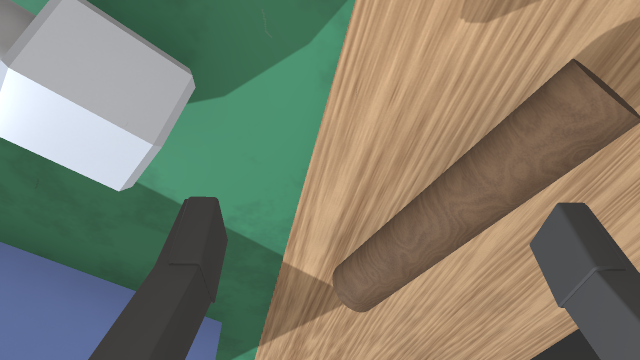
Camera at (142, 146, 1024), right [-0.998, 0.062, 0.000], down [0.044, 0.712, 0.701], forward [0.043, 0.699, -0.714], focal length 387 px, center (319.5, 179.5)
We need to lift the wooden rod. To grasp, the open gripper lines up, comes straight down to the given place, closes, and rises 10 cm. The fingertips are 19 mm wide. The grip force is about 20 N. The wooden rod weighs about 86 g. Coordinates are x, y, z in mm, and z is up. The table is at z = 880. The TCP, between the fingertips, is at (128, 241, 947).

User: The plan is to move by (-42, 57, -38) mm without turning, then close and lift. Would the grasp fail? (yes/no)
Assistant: yes
